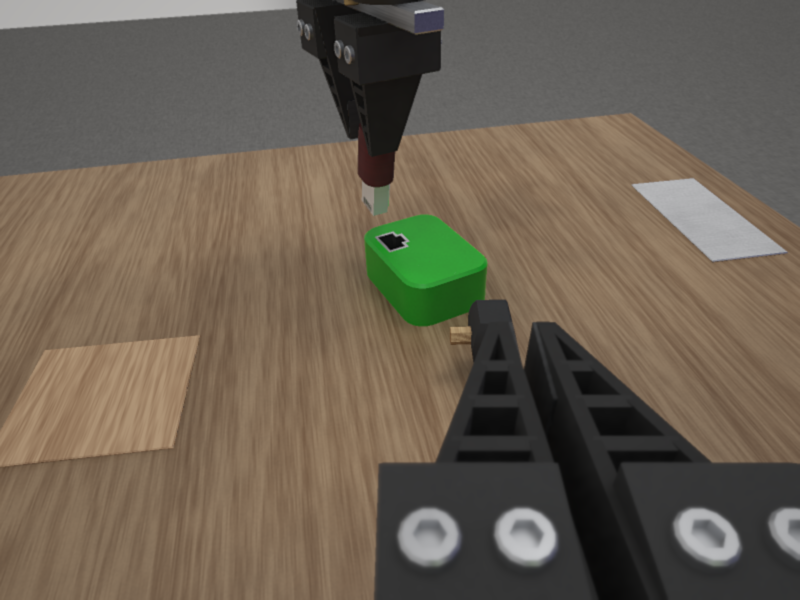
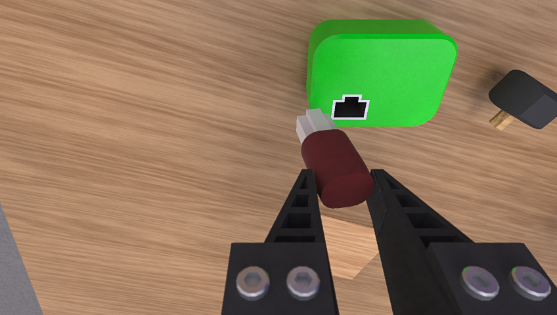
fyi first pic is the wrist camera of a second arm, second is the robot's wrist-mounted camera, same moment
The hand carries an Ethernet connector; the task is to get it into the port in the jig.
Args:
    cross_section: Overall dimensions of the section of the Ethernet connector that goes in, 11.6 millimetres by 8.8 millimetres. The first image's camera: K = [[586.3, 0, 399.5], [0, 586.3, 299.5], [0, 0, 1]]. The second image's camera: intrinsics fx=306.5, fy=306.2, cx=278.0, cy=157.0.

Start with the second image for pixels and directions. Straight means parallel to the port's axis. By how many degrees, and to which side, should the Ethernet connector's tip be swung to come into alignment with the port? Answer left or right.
10 degrees, right

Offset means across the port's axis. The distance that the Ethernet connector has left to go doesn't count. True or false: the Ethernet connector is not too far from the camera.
True

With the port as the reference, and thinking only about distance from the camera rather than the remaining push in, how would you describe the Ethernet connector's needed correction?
Further from the camera

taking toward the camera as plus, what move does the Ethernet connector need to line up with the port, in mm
-5.1 mm

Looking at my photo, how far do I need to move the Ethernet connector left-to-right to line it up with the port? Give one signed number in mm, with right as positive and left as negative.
+14.7 mm

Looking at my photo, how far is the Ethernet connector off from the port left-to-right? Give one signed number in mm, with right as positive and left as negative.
-14.7 mm

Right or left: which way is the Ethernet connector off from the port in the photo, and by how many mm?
Left, 14.7 mm
